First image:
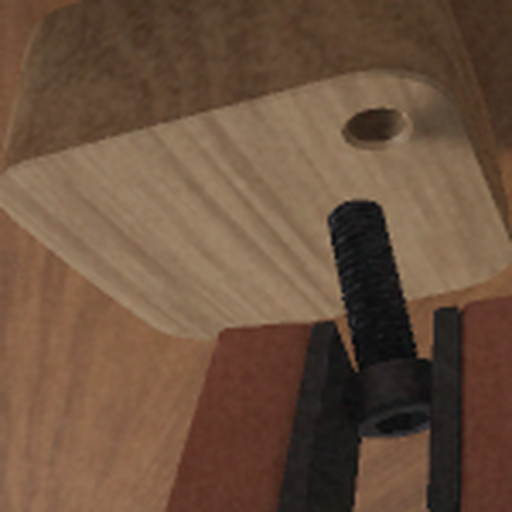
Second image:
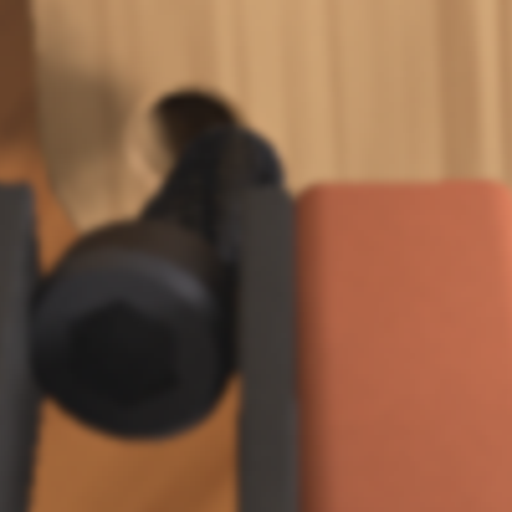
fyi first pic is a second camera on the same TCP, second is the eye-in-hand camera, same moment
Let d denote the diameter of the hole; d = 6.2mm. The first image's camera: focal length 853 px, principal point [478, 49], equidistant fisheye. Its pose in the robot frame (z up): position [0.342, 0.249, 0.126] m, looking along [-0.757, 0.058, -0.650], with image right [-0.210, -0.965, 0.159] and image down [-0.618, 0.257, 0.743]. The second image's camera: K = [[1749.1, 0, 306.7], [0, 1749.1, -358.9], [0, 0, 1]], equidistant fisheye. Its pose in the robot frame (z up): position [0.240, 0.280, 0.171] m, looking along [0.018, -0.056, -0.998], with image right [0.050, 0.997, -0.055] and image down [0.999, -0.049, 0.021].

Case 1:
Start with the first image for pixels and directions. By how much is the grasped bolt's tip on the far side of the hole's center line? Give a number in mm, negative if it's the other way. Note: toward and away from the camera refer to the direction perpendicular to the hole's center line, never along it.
+1.9

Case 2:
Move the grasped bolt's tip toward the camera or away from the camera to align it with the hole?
Toward

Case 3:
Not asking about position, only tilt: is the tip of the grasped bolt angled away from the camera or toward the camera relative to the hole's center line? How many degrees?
Away, 3°

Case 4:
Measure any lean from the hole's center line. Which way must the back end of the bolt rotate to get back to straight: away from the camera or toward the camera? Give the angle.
Away from the camera, 3°
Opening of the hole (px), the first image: [377, 130]
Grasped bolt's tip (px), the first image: [355, 215]
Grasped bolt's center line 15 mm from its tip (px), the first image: [384, 345]
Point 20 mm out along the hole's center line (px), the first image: [397, 300]
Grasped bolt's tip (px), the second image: [233, 173]
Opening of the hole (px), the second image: [188, 142]
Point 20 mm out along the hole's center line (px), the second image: [138, 265]
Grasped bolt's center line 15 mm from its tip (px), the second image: [167, 282]
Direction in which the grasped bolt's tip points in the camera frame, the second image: [0.16, -0.05, 0.99]
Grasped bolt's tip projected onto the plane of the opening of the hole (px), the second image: [248, 124]
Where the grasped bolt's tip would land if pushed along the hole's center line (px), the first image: [348, 143]
